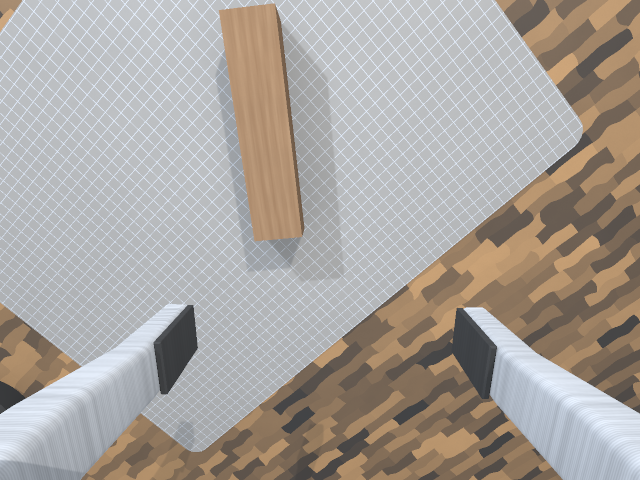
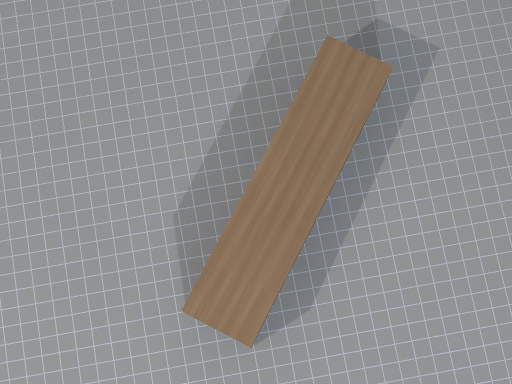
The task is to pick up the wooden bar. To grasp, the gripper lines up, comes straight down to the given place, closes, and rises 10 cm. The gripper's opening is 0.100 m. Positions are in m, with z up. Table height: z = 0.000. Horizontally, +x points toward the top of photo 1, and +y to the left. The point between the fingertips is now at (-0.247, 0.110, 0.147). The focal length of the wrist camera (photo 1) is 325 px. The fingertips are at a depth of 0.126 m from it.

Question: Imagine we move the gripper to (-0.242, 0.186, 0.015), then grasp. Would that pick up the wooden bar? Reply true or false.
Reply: false

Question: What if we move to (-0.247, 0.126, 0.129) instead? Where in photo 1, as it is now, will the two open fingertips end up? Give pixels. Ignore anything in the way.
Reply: (175, 306) and (401, 308)

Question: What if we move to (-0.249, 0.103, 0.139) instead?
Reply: (220, 321) and (462, 324)
